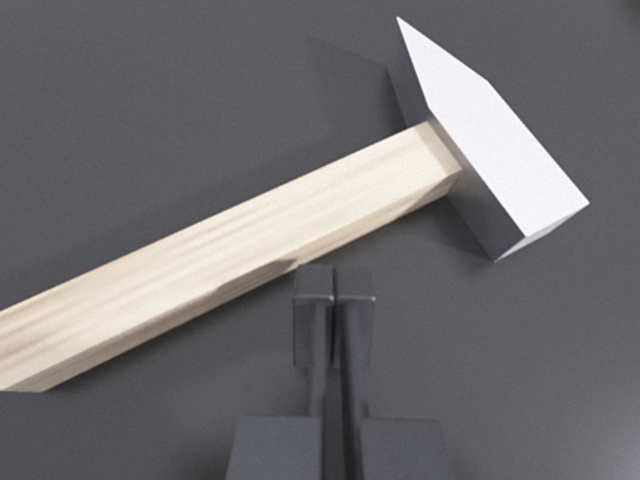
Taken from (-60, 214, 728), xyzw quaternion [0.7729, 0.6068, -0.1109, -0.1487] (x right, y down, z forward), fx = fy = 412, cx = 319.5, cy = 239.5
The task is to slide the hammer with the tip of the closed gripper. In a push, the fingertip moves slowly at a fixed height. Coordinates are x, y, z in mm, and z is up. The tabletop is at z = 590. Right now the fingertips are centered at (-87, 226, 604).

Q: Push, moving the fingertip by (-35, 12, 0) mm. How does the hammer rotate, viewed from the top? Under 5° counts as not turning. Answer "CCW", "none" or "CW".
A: CW

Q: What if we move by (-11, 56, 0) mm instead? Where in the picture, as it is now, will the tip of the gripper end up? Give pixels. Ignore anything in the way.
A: (489, 226)

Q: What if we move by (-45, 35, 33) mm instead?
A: (416, 88)
